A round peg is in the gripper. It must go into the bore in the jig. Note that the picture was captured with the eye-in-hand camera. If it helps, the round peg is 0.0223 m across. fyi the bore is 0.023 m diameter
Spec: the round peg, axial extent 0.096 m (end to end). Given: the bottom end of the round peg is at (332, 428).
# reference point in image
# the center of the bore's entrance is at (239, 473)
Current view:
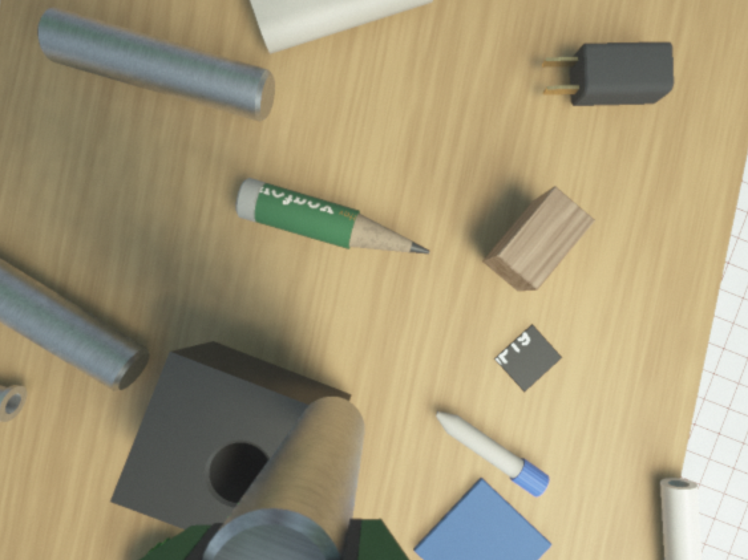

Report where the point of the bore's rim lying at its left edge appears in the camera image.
(208, 474)

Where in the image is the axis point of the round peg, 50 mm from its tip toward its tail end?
(311, 480)

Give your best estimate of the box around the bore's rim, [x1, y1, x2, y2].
[208, 443, 270, 504]

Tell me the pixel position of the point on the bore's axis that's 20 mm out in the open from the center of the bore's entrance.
(222, 494)

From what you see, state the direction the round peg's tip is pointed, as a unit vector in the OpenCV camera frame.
[-0.05, -0.01, 1.00]

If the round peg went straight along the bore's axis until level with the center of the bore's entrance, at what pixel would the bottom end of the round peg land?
(337, 415)

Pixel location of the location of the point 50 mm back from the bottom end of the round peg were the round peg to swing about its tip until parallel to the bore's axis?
(310, 480)

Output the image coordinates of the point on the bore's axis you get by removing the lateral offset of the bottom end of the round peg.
(222, 493)

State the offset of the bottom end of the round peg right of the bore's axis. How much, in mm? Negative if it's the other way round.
36.4

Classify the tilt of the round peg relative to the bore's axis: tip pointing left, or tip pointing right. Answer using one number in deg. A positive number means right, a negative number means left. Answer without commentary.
0

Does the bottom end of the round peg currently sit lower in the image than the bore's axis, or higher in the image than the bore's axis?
Higher
